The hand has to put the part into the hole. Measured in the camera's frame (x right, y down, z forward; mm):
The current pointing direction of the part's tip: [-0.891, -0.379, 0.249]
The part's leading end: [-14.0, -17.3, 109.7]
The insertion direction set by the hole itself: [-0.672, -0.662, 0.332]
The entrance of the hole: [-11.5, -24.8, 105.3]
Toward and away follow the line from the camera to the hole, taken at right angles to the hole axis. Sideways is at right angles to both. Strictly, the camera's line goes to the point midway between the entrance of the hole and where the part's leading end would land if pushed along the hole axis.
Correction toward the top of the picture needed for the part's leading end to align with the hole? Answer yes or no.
yes
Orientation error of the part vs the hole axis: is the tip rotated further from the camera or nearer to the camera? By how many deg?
nearer, 5 degrees
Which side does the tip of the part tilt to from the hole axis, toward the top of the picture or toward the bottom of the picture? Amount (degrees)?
down, 21 degrees
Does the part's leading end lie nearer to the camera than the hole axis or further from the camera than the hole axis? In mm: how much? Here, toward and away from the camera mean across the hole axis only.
further, 4.8 mm
